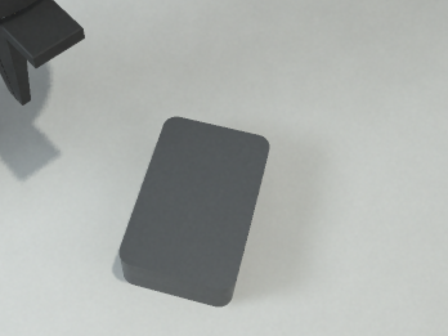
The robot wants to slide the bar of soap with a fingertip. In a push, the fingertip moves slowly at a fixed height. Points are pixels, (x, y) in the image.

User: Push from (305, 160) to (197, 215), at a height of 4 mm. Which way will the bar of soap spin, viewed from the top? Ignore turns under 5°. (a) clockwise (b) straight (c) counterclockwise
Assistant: c
